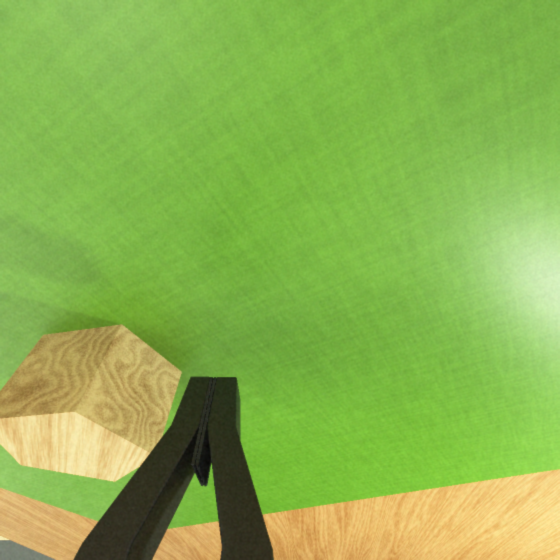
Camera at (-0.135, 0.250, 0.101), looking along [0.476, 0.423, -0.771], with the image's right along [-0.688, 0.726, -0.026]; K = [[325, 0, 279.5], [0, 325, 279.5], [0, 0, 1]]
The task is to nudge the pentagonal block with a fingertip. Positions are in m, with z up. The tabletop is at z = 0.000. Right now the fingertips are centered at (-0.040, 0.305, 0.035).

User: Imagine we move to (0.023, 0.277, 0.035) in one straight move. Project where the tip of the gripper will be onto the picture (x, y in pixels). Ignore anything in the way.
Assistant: (72, 421)

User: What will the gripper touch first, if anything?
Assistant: The pentagonal block
